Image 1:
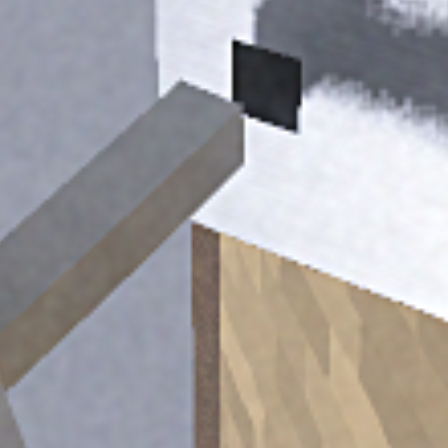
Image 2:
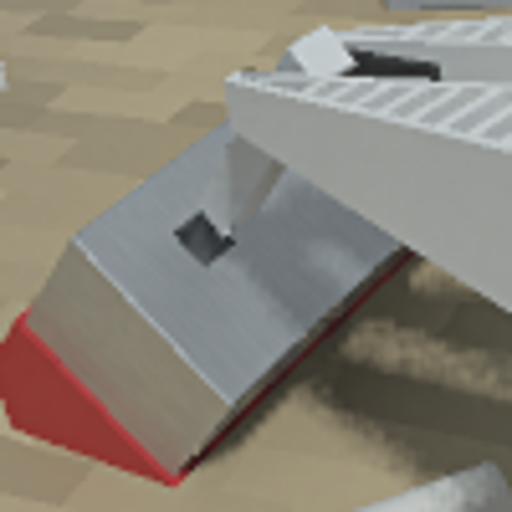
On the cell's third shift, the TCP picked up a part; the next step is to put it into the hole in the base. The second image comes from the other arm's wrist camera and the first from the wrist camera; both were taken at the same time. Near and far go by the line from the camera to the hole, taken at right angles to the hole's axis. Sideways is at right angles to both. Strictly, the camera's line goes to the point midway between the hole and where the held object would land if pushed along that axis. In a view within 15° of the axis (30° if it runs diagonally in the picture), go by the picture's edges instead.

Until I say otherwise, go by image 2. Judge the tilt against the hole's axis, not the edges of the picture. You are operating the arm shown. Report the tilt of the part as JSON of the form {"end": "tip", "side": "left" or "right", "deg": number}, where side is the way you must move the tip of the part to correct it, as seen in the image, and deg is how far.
{"end": "tip", "side": "left", "deg": 2}

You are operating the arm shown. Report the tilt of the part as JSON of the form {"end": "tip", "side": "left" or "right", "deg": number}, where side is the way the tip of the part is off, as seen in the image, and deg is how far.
{"end": "tip", "side": "right", "deg": 2}

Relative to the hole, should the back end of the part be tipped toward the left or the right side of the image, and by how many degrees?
Toward the right side, 2 degrees

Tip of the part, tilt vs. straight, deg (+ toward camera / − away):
-10°
